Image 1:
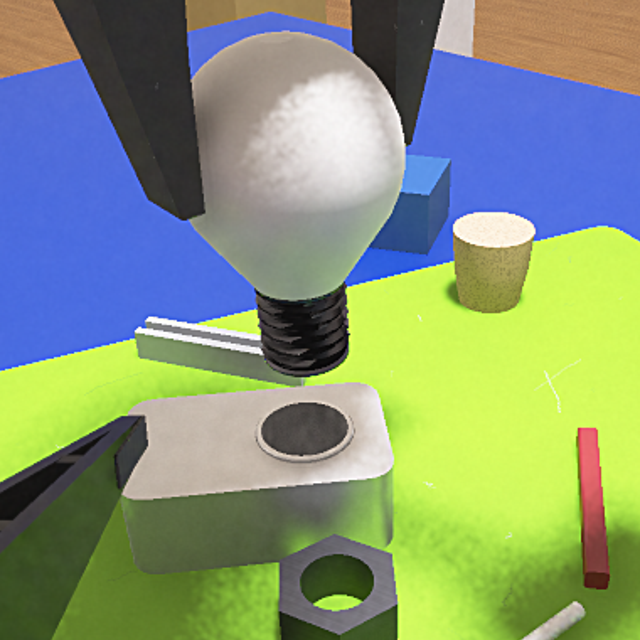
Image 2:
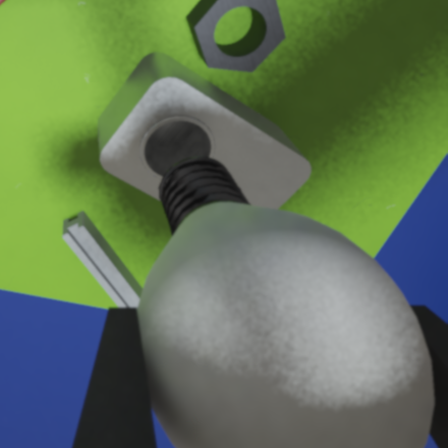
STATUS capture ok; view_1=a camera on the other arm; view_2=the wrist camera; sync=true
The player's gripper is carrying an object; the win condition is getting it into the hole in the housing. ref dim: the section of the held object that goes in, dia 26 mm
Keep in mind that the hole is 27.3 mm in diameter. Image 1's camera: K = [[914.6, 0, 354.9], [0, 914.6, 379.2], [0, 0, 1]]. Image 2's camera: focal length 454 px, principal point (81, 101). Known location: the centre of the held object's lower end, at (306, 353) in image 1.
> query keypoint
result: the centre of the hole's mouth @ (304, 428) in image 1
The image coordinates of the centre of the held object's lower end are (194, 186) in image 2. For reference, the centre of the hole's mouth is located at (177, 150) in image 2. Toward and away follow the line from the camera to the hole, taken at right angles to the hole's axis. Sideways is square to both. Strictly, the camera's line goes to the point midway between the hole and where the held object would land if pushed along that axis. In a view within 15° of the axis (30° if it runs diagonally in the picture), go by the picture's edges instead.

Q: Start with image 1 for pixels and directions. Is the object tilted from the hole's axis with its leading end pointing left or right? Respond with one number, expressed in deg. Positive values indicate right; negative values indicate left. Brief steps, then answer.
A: Leading end at (306, 353)
50 mm back along its center line: (291, 194)
If it were straight, that would be at (296, 191)
The difference has a component of 5.8 px left
At about 3.87 px/mm, that's 5.8 / 3.87 = 1.5 mm
Its rear end leans asin(1.5 / 50) = 2° that way, so its leading end points right
=> 2

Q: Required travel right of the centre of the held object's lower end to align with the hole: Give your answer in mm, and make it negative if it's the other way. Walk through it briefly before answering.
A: Leading end at (306, 353), hole at (304, 428)
Gap along the axis ≈ 29.3 mm
Pushed straight in, it lands at (311, 432)
Its miss has a component of 6.5 px right
Scale that way ≈ 3.23 px/mm
Offset = 6.5 / 3.23 = 2.0 mm
=> -2.0

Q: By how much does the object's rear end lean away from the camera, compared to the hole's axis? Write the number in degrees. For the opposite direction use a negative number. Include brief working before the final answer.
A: If it were straight, the object would be seen about 57° from end-on
It's seen about 55° from end-on
Its rear end leans 57 - 55 = 2° toward the camera, so its leading end points away from the camera
=> -2

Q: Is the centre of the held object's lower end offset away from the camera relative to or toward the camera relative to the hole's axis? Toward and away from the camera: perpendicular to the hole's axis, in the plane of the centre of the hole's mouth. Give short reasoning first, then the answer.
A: Image 1: leading end at (306, 353), hole at (304, 428)
Image 2: leading end at (194, 186), hole at (177, 150)
Let g be the gap along the axis, d the offset away from image 1's camera, and s the offset to the right in image 1
s ≈ 2.0 mm
In image 1 it looks 21.6 mm out along the axis: 0.79 g + 0.61 d = 21.6
In image 2 it looks 1.1 mm across the axis (right is positive): -0.85 d - 0.53 s = 1.1
Solving: g = 29.3 mm, d = -2.5 mm
=> Toward
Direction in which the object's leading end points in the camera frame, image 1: [0.05, 0.80, 0.59]
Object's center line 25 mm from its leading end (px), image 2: (217, 235)
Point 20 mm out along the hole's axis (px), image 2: (188, 178)
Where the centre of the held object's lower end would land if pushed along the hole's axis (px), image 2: (177, 143)

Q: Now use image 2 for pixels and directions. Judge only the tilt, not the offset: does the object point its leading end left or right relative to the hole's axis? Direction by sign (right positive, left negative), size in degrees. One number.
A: -2

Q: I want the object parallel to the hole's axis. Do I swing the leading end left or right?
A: Right
